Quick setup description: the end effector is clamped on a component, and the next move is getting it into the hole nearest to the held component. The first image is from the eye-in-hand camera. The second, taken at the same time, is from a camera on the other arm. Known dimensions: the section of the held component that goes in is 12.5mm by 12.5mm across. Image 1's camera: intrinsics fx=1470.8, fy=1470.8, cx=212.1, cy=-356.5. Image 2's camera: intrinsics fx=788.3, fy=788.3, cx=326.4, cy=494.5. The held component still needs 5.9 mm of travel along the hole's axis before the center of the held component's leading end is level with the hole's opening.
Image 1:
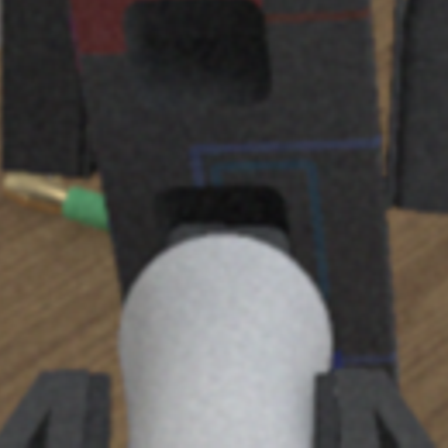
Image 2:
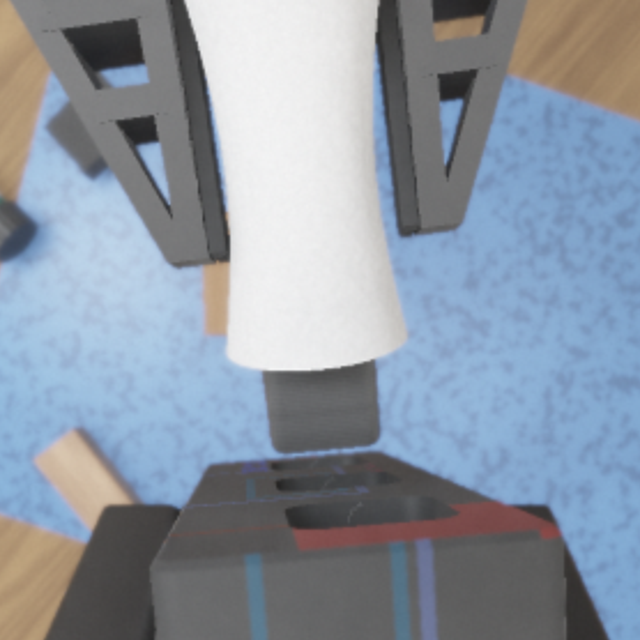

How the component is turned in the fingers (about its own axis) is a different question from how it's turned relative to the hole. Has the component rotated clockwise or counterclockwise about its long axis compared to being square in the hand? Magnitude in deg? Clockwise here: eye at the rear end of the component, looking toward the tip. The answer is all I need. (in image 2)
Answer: Clockwise, 0.8 degrees
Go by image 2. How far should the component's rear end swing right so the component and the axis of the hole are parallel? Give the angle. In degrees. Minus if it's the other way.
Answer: 1.4
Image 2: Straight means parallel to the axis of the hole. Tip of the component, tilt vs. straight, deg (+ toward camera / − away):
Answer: -17.8°
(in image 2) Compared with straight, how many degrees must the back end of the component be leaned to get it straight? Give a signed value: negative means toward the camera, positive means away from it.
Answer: +17.8°
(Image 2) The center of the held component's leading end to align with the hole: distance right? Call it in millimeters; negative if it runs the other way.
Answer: 0.8
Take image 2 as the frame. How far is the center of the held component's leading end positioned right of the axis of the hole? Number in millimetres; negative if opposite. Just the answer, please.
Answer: -0.8
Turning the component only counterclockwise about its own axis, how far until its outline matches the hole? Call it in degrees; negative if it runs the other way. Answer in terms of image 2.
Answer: 6.0
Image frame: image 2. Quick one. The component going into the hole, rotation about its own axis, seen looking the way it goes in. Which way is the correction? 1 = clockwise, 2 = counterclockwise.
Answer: 2
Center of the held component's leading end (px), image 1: (227, 280)
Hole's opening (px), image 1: (223, 234)
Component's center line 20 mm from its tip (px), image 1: (221, 406)
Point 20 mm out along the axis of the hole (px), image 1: (211, 402)
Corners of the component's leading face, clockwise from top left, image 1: (170, 224), (286, 228), (284, 336), (169, 332)
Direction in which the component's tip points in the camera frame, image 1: [0.04, -0.13, 0.99]
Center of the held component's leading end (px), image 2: (325, 431)
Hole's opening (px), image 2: (336, 480)
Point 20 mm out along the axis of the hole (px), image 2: (324, 308)
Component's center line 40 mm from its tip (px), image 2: (287, 42)
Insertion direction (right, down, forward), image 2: [0.07, 0.99, 0.13]
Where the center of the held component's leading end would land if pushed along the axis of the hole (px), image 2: (329, 481)
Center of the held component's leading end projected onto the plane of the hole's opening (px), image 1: (230, 235)
